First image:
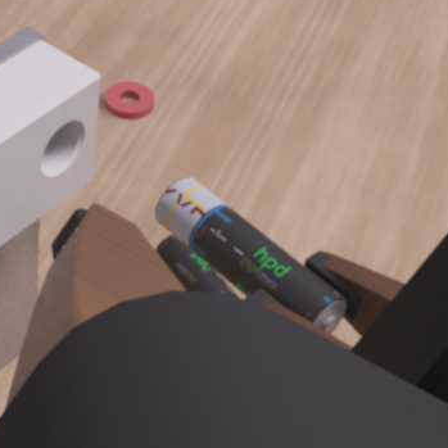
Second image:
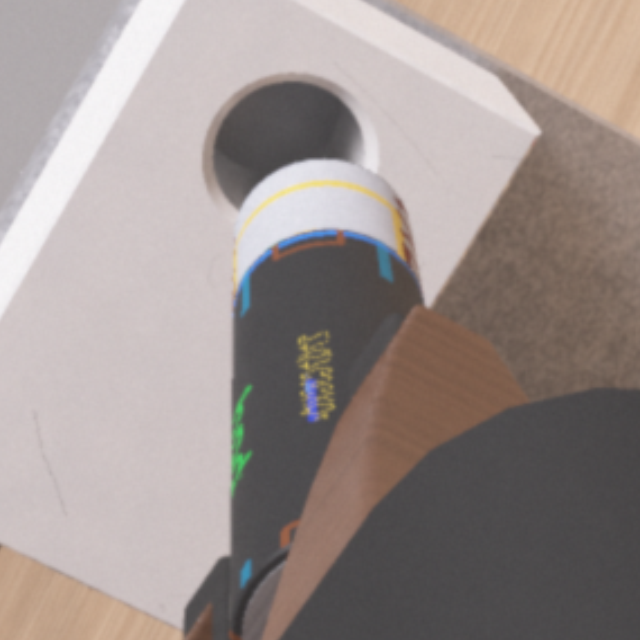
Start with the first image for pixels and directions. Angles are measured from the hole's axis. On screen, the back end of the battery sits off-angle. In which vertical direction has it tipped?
Down
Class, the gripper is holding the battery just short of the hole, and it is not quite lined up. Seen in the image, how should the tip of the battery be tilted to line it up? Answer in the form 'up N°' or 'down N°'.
down 6.2°
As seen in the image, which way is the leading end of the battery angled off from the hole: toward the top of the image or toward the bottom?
top
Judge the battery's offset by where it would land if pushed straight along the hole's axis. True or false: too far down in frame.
False
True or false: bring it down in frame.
True
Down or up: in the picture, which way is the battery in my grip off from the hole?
up
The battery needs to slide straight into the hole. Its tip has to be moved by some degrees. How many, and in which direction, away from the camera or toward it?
5.8 degrees, toward the camera.
